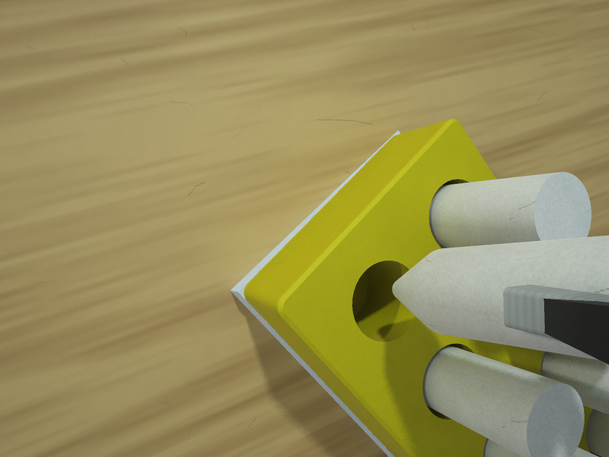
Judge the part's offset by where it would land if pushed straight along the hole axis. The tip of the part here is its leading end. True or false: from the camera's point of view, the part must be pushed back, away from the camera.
True

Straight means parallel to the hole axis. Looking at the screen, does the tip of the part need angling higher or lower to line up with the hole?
Higher

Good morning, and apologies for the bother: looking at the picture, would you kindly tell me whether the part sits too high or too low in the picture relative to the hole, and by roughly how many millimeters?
Too high, by 4.4 mm

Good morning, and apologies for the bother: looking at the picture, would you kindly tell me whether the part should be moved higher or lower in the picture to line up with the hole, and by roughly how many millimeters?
Lower, by 4.4 mm
